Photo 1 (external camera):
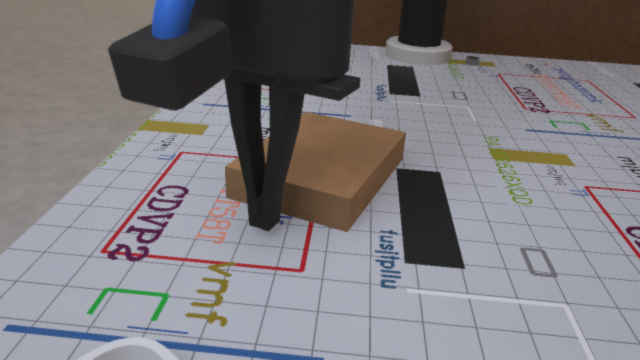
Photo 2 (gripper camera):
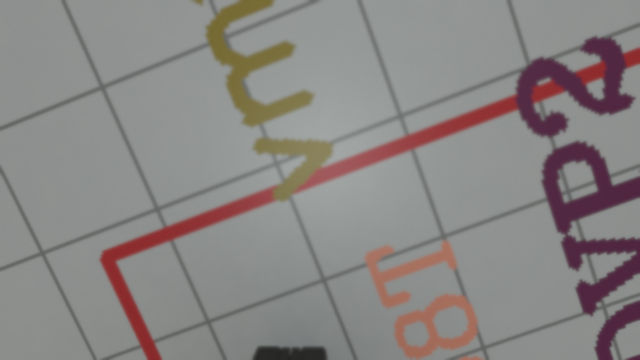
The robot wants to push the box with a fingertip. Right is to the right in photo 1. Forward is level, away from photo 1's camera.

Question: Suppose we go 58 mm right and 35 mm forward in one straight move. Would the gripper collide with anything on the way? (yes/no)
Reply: yes
